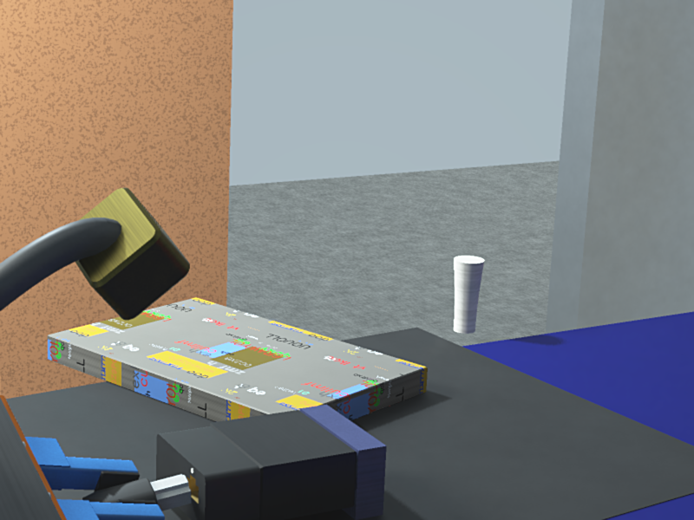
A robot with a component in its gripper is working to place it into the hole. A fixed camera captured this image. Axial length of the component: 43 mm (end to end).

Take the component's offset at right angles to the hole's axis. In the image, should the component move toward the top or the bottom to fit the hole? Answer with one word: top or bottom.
bottom
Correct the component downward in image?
Yes
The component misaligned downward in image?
No
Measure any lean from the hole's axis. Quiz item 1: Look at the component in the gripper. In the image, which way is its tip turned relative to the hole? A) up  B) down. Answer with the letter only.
A
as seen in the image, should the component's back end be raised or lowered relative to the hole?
it should be raised.
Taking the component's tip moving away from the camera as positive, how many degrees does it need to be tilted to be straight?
9°
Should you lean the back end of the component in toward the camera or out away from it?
toward
